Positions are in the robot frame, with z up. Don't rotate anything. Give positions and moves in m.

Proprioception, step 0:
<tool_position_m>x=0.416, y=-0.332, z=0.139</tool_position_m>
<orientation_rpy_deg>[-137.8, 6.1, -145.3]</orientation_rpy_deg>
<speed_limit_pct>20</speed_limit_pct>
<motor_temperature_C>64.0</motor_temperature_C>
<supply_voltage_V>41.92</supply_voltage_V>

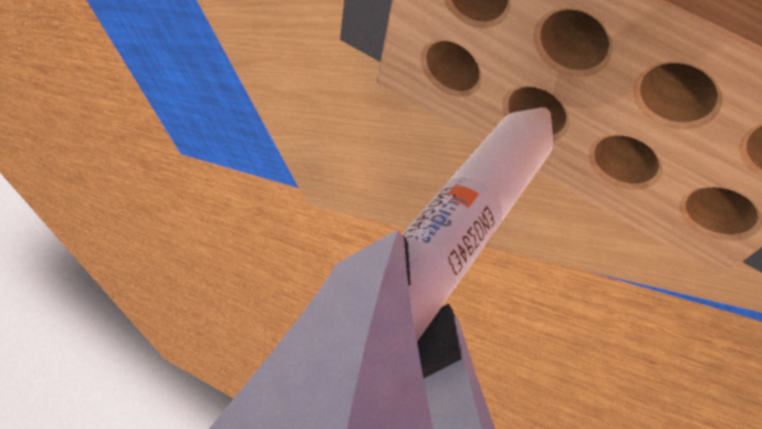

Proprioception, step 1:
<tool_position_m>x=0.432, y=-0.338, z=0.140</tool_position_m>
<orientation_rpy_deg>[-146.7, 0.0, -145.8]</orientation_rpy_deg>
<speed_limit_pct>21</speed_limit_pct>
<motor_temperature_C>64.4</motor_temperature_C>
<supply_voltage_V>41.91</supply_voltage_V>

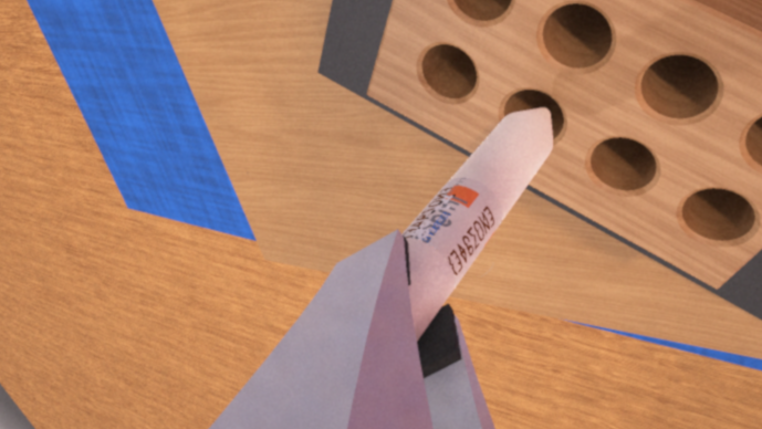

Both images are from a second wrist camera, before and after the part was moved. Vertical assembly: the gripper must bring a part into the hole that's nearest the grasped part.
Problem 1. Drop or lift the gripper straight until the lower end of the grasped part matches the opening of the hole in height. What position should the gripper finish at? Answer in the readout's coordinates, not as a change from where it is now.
x=0.432, y=-0.338, z=0.134

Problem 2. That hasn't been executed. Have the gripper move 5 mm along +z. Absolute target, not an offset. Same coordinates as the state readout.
x=0.432, y=-0.338, z=0.145

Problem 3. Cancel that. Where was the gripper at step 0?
x=0.416, y=-0.332, z=0.139

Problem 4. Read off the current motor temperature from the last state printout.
64.4 C
